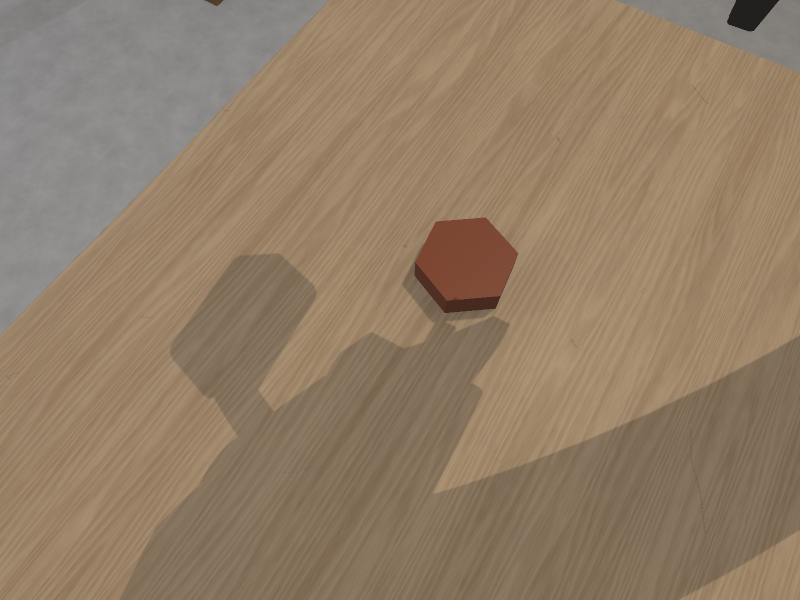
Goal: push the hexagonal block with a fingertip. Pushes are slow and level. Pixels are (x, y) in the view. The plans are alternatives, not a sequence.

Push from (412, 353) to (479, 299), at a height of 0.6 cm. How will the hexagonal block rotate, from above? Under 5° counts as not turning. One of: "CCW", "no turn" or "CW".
CCW

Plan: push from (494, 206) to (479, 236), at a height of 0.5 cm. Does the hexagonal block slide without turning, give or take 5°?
Yes

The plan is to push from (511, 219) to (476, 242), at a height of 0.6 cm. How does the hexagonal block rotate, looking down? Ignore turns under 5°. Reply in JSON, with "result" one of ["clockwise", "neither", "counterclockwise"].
{"result": "counterclockwise"}

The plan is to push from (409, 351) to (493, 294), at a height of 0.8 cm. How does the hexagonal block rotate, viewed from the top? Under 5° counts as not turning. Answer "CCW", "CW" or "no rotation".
CCW

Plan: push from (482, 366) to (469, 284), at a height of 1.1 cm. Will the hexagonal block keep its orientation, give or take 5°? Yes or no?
Yes

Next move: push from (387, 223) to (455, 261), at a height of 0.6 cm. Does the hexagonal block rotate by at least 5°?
No

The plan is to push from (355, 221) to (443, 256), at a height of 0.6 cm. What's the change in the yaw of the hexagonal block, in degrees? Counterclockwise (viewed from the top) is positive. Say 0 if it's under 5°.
0

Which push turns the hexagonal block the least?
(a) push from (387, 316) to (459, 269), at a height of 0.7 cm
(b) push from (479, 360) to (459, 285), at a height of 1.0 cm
(a)

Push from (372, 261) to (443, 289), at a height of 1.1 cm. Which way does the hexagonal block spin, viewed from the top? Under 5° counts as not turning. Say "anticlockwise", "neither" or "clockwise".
anticlockwise

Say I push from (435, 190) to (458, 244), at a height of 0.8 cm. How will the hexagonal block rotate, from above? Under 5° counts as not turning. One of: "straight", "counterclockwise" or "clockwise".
straight

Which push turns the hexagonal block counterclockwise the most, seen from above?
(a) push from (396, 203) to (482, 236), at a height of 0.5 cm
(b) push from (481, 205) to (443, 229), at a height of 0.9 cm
(b)
